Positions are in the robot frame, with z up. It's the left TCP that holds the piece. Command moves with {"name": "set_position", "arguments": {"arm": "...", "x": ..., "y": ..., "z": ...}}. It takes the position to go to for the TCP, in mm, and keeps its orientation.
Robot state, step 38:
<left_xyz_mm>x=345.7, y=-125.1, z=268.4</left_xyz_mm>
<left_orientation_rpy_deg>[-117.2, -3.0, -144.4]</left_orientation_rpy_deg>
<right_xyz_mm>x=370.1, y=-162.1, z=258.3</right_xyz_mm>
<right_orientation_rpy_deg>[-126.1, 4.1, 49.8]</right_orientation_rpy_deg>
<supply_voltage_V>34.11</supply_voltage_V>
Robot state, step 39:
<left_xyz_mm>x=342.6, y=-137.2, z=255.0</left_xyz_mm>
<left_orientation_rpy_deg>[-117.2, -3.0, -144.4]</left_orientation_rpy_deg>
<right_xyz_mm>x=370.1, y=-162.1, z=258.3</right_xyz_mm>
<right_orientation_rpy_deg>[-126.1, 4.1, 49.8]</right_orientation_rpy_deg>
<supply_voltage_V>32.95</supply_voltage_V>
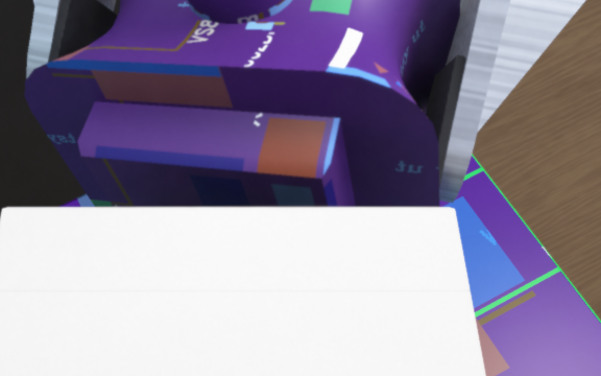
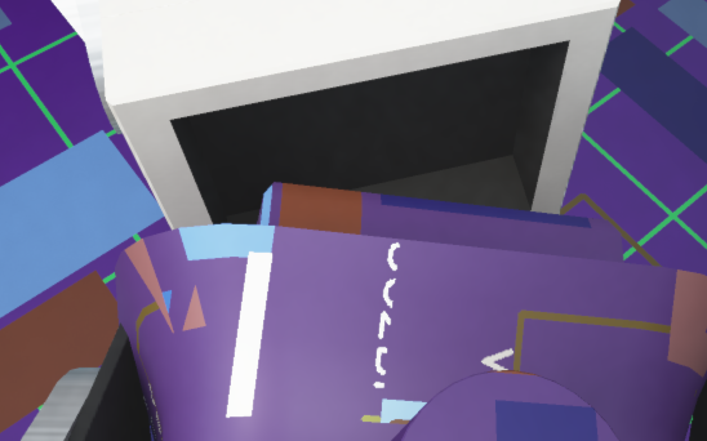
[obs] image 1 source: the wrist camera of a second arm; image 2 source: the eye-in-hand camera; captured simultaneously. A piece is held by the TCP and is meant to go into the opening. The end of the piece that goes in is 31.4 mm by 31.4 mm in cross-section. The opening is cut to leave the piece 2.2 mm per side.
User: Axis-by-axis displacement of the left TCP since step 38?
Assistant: x=-3.1, y=-12.1, z=-13.4
